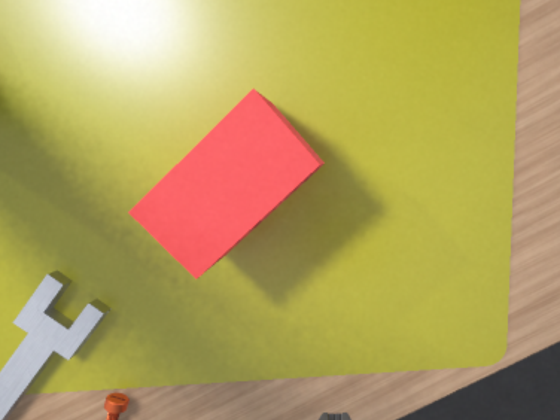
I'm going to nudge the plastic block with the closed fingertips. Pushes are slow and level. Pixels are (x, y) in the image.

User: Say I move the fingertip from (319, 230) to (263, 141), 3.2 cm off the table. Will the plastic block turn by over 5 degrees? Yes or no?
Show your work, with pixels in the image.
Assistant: In the image, it goes mostly up.
The center of mass is at (236, 185).
The push's line passes right of the center of mass.
Pushing up, right of the center of mass, turns it counterclockwise.
Answer: Yes
